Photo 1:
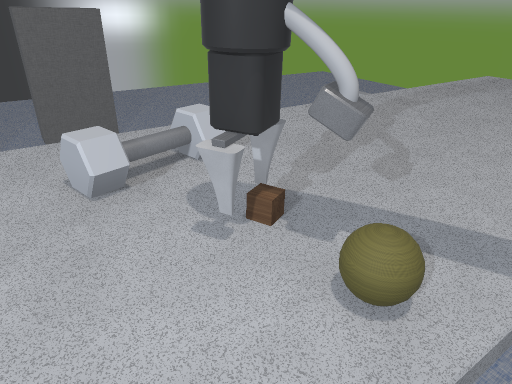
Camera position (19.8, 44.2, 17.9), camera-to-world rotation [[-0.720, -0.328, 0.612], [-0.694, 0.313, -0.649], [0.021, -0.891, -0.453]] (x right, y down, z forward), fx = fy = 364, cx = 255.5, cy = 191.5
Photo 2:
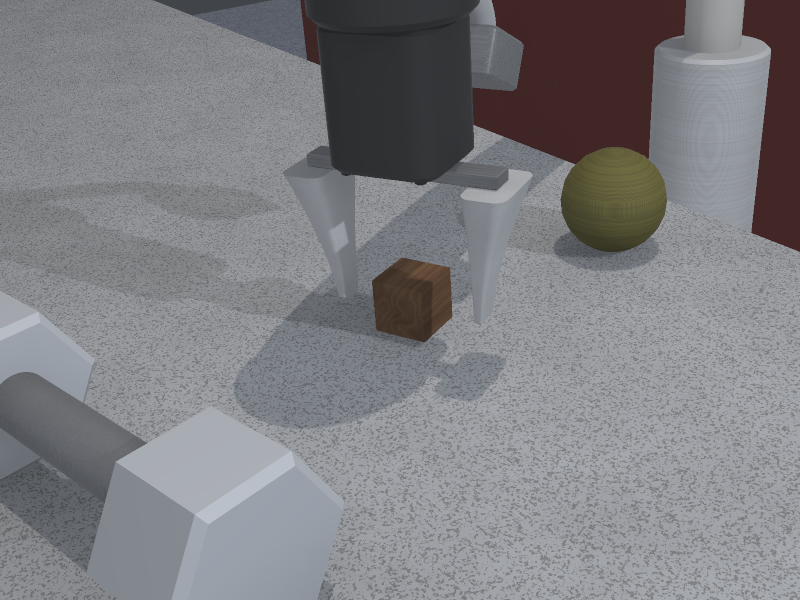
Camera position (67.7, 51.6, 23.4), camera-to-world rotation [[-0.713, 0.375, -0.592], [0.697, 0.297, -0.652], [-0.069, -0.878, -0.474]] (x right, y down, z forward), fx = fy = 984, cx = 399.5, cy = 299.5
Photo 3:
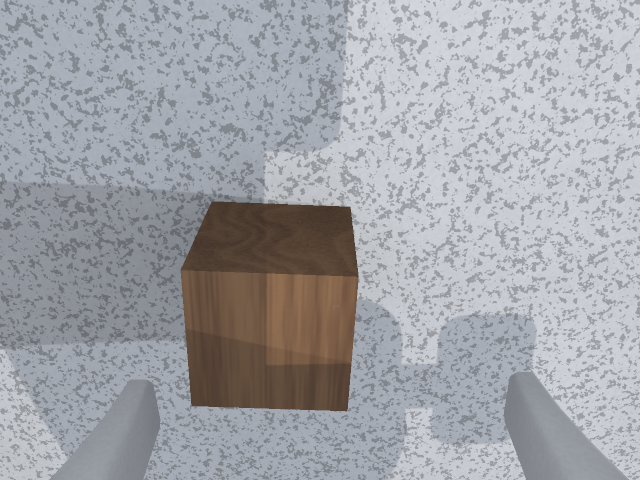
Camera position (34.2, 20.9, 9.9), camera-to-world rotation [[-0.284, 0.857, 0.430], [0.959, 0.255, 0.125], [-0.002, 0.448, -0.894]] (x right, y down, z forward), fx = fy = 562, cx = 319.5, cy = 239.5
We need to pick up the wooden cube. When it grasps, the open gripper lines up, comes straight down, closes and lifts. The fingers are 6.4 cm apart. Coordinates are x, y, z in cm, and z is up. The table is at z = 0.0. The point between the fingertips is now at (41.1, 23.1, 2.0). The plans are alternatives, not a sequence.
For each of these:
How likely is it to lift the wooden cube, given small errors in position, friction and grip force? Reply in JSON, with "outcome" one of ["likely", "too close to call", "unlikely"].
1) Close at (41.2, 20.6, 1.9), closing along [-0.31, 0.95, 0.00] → {"outcome": "likely"}
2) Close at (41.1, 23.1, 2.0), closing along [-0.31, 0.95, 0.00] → {"outcome": "too close to call"}
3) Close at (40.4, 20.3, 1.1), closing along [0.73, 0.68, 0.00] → {"outcome": "unlikely"}
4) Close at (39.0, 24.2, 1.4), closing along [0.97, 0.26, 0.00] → {"outcome": "unlikely"}
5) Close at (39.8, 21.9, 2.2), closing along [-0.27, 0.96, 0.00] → {"outcome": "likely"}
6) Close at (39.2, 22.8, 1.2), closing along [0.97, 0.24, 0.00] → {"outcome": "likely"}
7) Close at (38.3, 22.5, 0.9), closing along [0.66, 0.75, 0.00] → {"outcome": "unlikely"}
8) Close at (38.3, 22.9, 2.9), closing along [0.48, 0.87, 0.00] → {"outcome": "unlikely"}
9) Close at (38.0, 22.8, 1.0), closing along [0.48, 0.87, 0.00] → {"outcome": "unlikely"}
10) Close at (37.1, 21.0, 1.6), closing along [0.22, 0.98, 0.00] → {"outcome": "unlikely"}
